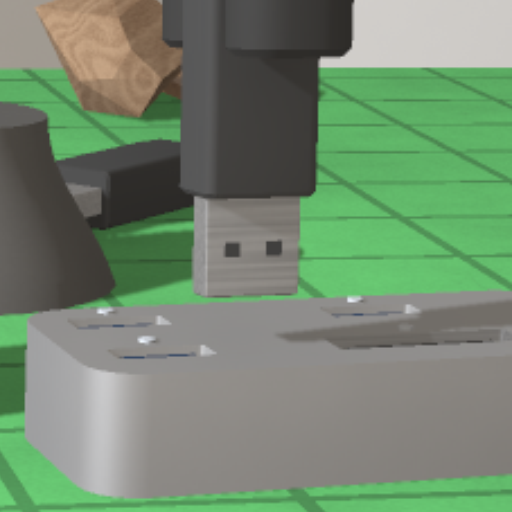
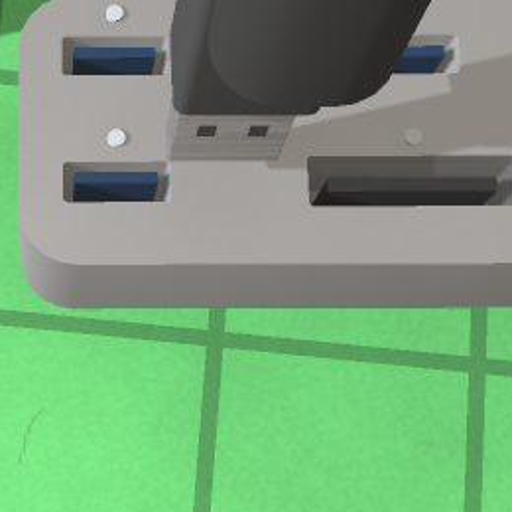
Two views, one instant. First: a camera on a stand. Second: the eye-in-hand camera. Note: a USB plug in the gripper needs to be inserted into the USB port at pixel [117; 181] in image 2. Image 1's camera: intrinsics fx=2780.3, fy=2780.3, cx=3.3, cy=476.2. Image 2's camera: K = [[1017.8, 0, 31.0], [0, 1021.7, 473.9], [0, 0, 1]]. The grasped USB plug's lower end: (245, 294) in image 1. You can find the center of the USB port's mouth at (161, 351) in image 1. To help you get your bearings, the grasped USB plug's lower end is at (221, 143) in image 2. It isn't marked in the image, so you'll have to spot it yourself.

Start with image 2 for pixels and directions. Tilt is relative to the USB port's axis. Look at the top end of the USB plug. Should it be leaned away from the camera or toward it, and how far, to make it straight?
Toward the camera, 5 degrees
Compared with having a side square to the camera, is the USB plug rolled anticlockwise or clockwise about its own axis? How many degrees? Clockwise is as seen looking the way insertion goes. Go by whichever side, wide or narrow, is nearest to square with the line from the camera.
Anticlockwise, 18 degrees
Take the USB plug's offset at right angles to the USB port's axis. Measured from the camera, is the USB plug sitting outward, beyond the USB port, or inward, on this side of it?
Outward
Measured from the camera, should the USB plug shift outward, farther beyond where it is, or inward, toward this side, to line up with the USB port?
Inward
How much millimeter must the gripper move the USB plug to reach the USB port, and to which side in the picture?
10.1 mm to the left
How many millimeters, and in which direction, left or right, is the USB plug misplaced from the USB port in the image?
10.1 mm, right
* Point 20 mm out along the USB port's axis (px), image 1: (168, 185)
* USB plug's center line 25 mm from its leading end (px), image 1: (249, 84)
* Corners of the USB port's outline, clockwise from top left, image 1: (105, 349), (203, 344), (217, 354), (118, 359)
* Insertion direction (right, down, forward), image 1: [-0.02, 0.96, 0.28]
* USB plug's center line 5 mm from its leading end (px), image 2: (229, 115)
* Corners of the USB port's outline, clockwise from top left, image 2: (62, 161), (170, 161), (171, 201), (62, 202)
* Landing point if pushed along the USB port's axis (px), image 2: (211, 170)
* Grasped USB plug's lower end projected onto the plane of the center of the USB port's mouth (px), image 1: (242, 345)
